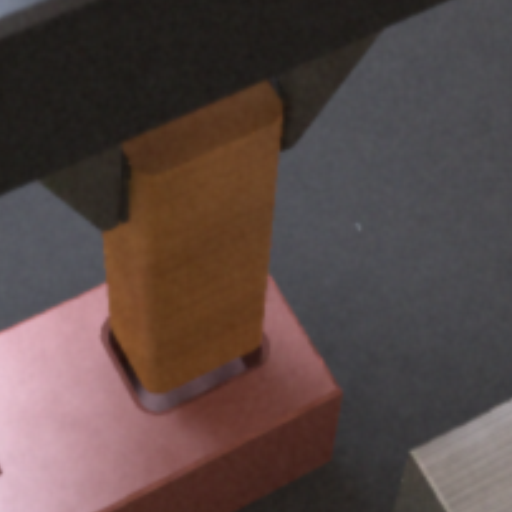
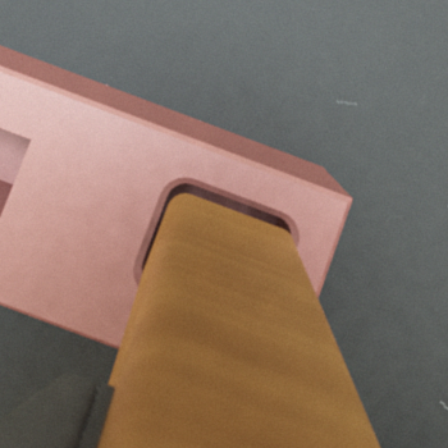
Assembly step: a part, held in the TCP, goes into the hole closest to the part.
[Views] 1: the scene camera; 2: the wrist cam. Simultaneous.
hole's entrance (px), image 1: [185, 340]
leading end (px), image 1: [186, 328]
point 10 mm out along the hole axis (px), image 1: [184, 315]
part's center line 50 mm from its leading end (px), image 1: [186, 181]
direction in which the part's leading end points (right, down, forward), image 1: [-0.05, 0.56, 0.82]
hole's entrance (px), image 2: [216, 253]
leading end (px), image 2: [218, 262]
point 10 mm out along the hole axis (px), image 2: [217, 273]
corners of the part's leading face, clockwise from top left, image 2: [174, 188], [299, 235], [262, 338], [135, 291]
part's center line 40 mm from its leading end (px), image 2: [221, 393]
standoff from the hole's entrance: 4.6 mm
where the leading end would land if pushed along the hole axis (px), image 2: [218, 254]
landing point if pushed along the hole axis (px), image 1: [186, 340]
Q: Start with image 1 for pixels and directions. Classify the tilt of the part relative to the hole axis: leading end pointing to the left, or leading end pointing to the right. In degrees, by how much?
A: 0 degrees
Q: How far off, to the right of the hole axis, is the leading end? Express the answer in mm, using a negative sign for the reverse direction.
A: +0.2
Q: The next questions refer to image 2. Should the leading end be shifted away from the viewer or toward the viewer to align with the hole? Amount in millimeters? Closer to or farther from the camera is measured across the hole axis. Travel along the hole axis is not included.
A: toward, 0.1 mm
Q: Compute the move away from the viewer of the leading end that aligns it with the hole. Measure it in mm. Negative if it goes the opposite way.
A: -0.1
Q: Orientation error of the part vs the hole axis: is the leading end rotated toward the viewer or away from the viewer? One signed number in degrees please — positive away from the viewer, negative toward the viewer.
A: 0
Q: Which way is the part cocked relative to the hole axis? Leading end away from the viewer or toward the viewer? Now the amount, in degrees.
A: 0 degrees
